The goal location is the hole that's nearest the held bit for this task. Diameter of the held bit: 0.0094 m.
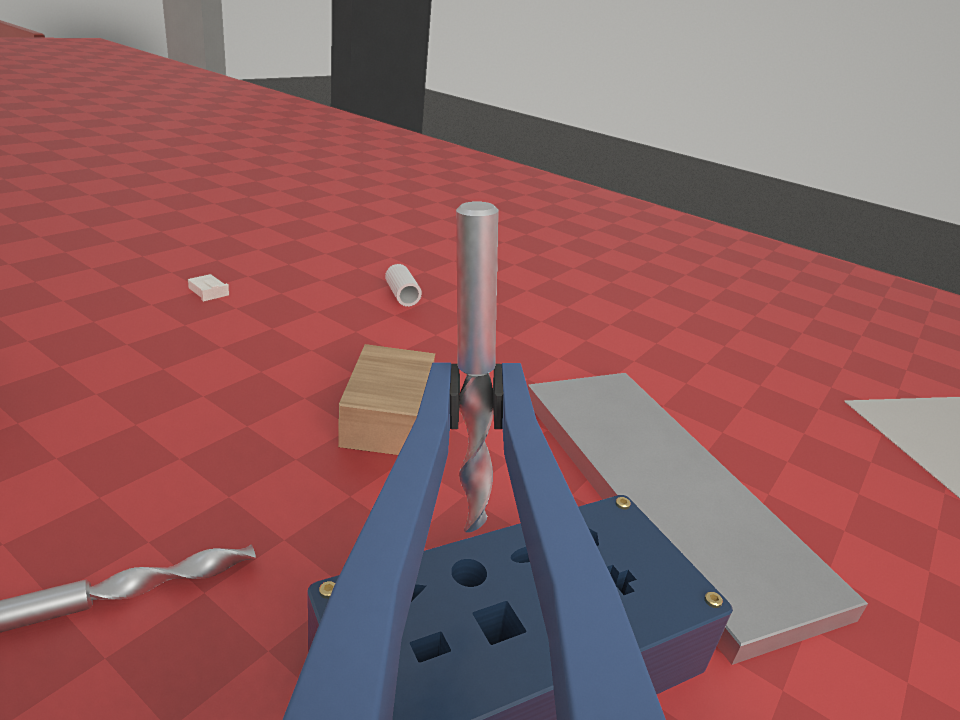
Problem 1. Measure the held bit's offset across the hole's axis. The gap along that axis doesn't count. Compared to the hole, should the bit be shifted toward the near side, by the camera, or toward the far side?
Toward the far side, 5.5 mm.
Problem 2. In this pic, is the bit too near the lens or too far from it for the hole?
Too near
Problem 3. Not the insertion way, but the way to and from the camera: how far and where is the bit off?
5.5 mm too close to the camera
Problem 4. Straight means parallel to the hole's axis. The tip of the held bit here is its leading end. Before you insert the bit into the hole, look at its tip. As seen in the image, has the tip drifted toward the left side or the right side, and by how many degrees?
The right side, 7 degrees
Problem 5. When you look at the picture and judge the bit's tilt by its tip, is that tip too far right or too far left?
The tip is too far right.
